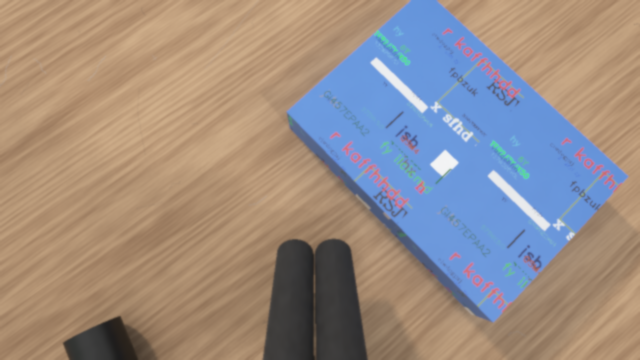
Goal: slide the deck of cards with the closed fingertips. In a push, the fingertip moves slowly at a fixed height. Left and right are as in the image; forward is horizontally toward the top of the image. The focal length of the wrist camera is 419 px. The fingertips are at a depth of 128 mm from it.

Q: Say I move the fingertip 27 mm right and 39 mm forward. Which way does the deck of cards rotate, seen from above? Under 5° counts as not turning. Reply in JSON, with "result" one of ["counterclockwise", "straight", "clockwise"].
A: {"result": "clockwise"}

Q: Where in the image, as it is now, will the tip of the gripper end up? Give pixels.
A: (399, 142)

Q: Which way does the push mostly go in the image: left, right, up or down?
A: up

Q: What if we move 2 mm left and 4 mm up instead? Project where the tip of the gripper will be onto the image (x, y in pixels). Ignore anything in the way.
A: (306, 266)

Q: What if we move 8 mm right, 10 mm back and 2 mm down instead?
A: (339, 298)

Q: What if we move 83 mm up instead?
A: (314, 286)
